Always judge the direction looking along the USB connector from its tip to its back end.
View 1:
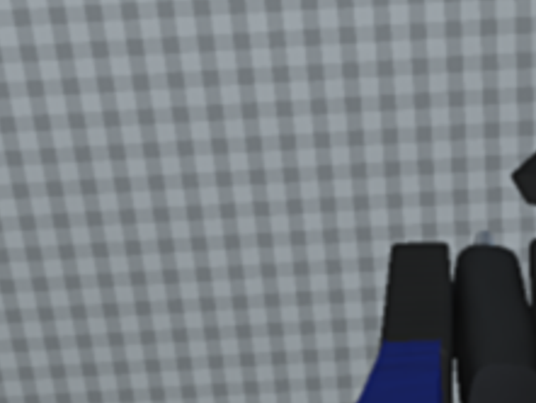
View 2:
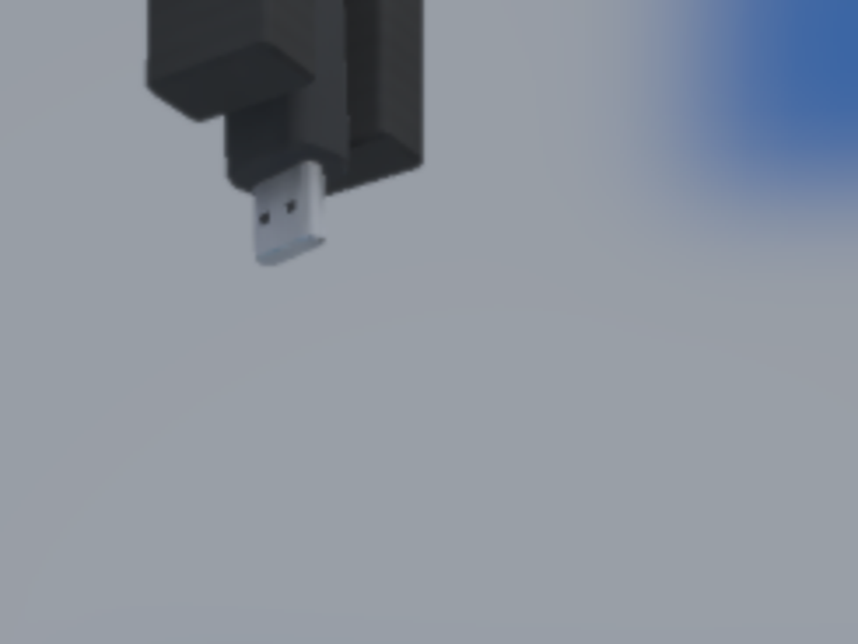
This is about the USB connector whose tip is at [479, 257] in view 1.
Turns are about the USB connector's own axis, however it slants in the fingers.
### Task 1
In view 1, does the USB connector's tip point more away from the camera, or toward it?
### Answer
Away
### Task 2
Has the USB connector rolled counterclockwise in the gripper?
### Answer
Yes
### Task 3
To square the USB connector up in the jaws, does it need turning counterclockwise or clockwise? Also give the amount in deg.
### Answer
Clockwise, 11°
